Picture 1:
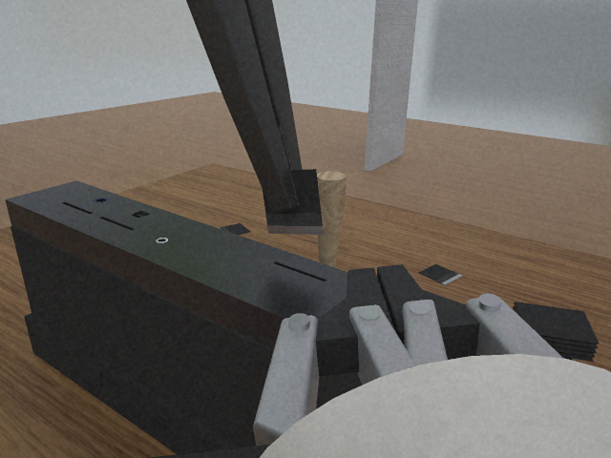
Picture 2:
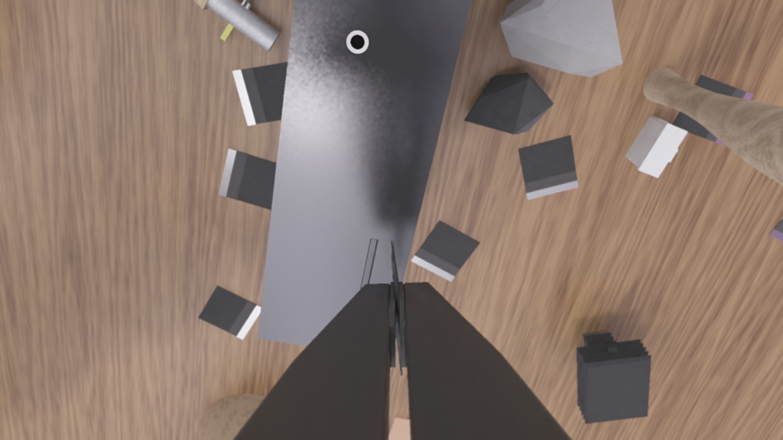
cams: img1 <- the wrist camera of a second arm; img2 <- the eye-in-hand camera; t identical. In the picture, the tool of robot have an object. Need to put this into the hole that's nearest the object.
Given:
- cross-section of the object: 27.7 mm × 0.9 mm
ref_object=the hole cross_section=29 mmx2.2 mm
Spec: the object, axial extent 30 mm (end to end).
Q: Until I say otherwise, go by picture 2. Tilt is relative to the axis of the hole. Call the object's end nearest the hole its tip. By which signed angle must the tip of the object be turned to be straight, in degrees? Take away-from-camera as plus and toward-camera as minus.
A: -9°
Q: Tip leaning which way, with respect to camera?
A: Away from the camera.
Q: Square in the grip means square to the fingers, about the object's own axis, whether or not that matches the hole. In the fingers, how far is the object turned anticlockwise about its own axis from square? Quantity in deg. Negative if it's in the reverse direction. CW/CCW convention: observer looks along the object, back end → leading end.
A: 0
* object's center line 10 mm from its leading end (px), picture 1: (292, 213)
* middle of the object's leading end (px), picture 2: (393, 282)
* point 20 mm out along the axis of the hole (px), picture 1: (299, 230)
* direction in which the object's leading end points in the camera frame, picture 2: [-0.05, -0.29, 0.96]
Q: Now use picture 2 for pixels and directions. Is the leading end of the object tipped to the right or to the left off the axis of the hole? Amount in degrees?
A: 2° left
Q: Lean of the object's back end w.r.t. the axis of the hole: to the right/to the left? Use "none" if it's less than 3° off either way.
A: none
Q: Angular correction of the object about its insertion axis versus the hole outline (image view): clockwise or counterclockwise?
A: clockwise
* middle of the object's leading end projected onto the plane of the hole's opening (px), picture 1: (295, 259)
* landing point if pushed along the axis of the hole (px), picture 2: (393, 260)
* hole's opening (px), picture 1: (299, 270)
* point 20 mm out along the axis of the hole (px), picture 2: (364, 311)
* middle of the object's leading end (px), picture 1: (295, 233)
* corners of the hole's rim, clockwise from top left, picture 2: (371, 239), (377, 240), (362, 311), (356, 310)
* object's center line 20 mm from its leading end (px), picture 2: (397, 311)
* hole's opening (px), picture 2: (366, 276)
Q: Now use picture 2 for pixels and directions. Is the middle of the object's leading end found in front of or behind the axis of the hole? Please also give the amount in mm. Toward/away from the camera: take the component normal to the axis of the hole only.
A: 6.5 mm in front
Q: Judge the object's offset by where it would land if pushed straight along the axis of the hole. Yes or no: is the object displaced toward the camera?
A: Yes
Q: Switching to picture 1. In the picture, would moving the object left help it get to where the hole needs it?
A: No
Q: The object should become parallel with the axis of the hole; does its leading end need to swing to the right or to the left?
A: left
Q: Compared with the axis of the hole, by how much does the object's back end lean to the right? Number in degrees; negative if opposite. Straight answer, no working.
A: -7
